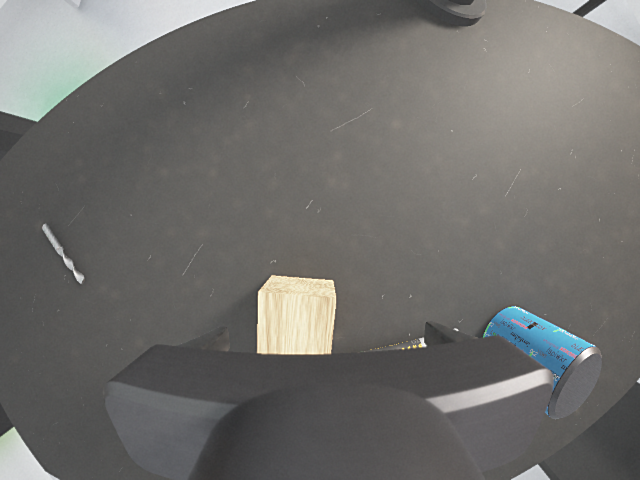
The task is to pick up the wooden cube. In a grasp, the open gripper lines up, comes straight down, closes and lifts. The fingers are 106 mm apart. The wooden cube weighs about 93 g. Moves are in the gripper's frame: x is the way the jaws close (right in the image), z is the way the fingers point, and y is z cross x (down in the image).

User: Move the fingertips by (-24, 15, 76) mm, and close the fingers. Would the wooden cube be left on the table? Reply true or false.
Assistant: false

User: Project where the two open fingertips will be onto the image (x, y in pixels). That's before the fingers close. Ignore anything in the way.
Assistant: (233, 314) and (362, 313)
